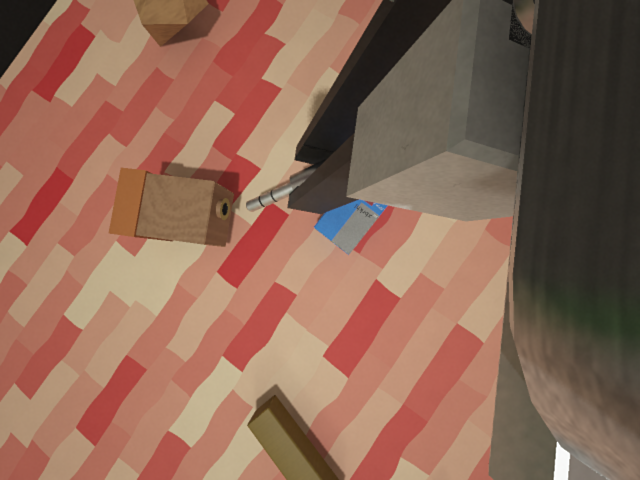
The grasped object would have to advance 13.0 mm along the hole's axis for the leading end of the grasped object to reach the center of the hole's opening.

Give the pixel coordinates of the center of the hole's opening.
[225, 209]
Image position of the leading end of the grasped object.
[248, 207]
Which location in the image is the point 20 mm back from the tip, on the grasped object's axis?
[279, 193]
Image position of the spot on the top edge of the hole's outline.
[225, 202]
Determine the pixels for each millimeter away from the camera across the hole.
0.8
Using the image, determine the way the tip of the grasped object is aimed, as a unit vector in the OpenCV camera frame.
[-0.88, 0.30, 0.36]
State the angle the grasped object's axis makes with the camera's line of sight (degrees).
58
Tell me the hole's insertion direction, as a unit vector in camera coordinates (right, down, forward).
[-0.99, -0.13, 0.10]
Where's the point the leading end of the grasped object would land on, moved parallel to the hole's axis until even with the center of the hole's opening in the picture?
[225, 204]
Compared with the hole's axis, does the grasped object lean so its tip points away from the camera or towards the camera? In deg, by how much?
16 deg away
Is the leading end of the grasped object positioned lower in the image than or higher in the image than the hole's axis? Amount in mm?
2.7 mm higher
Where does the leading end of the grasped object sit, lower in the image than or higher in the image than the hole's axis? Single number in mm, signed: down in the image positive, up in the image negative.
-2.7
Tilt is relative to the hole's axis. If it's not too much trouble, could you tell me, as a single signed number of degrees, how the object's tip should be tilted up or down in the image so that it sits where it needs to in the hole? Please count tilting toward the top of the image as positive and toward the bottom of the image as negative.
+26°
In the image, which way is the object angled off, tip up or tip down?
Tip down
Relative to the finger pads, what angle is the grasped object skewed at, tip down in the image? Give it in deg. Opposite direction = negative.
24
